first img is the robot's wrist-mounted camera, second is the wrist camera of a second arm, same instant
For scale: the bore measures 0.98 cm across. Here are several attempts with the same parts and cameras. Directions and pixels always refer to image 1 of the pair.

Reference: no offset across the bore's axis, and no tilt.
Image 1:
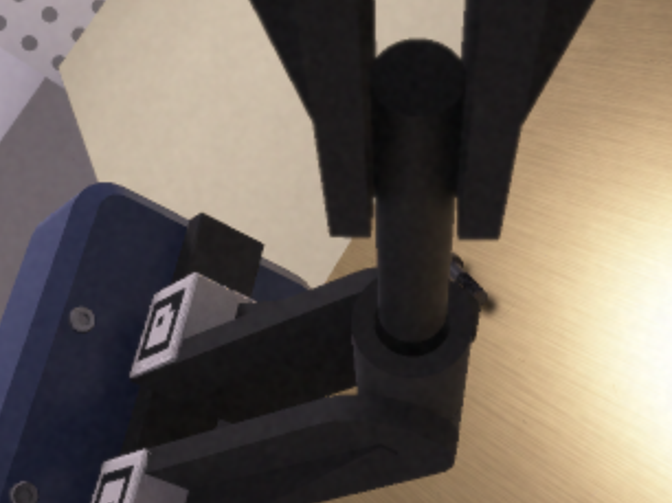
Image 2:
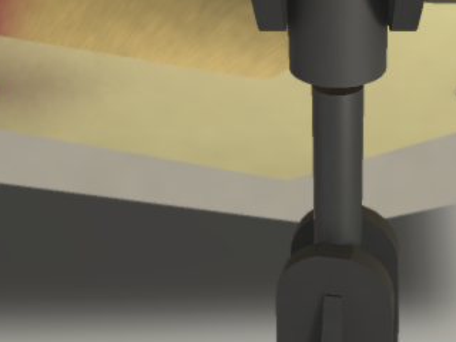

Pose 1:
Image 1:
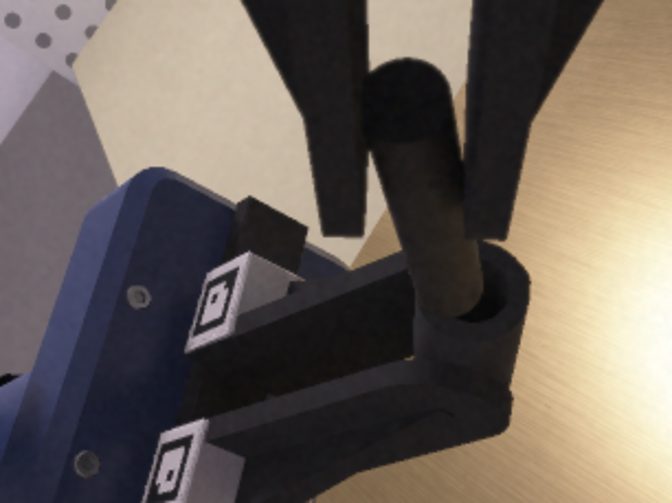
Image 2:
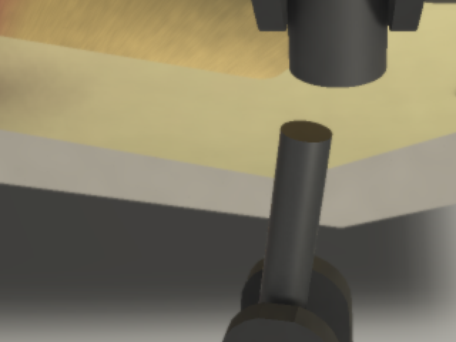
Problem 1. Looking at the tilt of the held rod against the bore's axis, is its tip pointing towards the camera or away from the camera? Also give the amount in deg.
away, 8°

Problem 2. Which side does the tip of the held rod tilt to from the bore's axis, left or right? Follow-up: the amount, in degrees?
right, 6°
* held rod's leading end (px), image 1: [449, 285]
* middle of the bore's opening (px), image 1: [472, 290]
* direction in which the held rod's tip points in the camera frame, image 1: [0.14, 0.32, 0.94]

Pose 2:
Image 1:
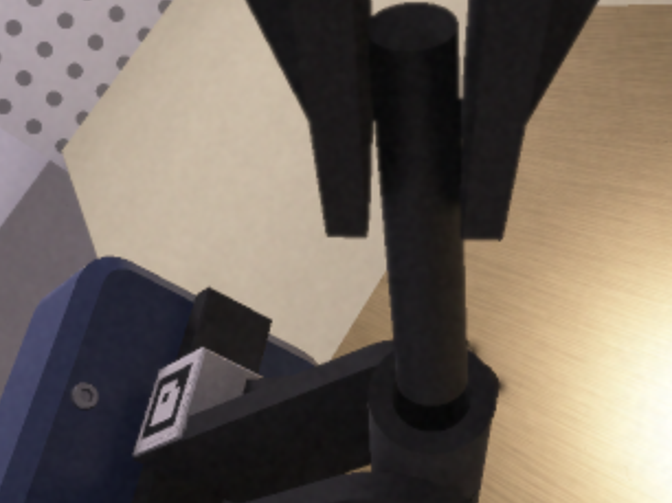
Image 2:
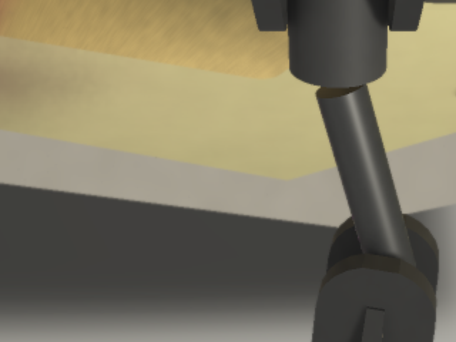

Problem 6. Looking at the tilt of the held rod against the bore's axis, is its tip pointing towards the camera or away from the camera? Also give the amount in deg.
towards, 16°

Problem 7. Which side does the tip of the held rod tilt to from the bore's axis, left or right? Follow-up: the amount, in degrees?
right, 4°
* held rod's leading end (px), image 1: [432, 378]
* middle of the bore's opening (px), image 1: [431, 395]
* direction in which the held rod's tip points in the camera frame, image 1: [0.07, 0.71, 0.70]

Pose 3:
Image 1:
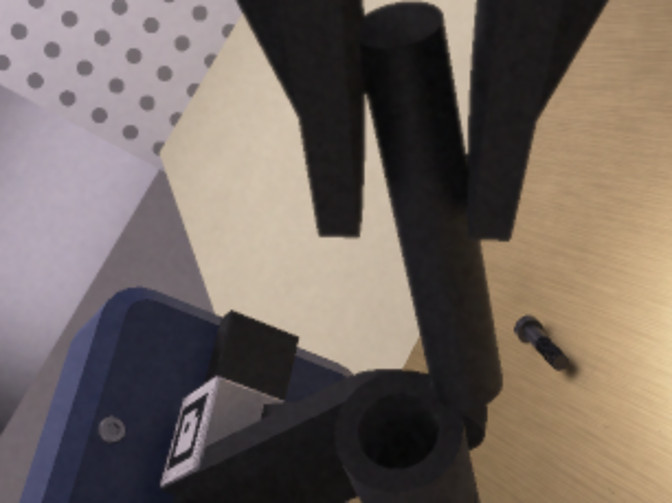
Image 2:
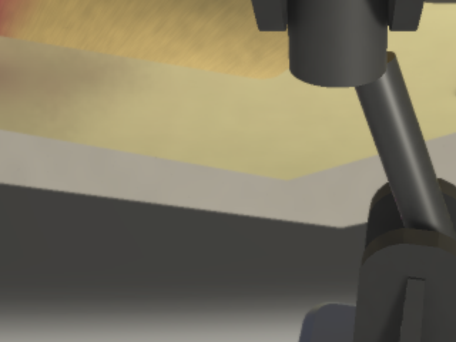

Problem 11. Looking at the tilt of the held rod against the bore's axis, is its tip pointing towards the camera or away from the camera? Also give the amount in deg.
towards, 20°
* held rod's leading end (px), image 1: [467, 384]
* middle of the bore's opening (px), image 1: [398, 430]
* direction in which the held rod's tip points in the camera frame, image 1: [0.19, 0.73, 0.65]

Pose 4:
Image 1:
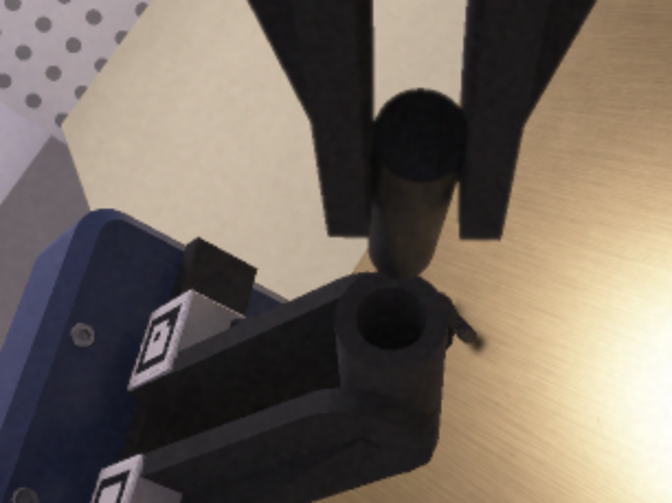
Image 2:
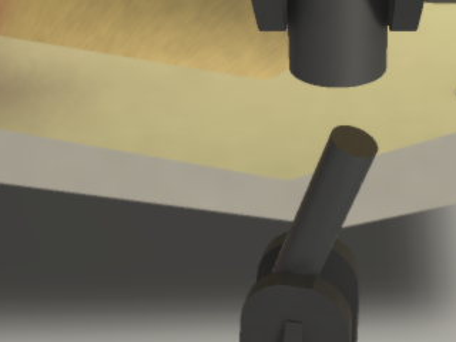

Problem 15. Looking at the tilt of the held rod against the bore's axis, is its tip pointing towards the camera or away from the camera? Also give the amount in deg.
away, 20°

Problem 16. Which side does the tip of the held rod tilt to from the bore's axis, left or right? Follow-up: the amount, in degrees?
left, 2°
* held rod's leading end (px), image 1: [401, 246]
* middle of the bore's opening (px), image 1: [391, 318]
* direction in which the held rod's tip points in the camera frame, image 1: [-0.01, 0.15, 0.99]
